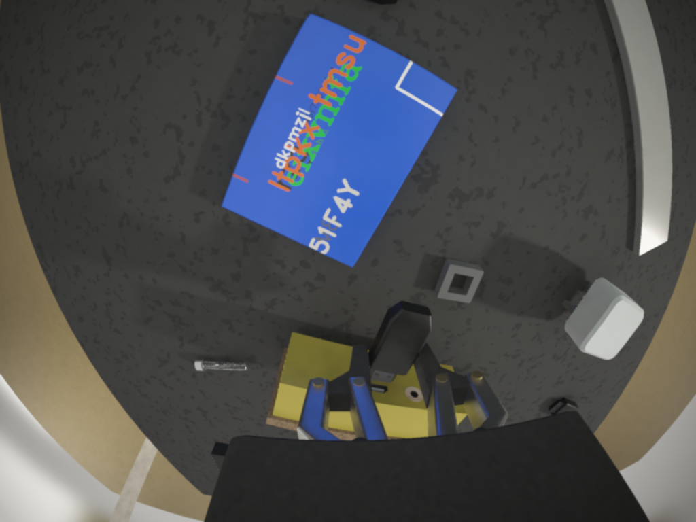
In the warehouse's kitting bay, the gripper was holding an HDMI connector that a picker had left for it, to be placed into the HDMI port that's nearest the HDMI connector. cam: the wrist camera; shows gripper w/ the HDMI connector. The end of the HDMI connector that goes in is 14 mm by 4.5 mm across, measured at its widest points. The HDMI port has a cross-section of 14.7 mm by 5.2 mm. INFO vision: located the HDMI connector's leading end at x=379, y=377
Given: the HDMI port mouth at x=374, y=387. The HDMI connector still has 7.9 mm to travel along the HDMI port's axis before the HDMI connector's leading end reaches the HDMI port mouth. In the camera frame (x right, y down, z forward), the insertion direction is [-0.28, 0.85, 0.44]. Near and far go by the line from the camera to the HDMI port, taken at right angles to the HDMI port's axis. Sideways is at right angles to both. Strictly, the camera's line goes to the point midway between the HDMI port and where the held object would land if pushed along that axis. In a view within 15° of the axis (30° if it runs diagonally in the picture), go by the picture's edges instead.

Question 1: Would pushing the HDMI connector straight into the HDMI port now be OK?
Yes. It's lined up and straight, so push it straight in.
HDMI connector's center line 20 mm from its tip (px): x=395, y=348
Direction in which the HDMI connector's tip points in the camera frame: [-0.28, 0.85, 0.44]
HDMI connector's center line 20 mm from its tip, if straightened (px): x=395, y=348
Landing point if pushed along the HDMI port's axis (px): x=374, y=387
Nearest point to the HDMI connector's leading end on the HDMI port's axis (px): x=379, y=377
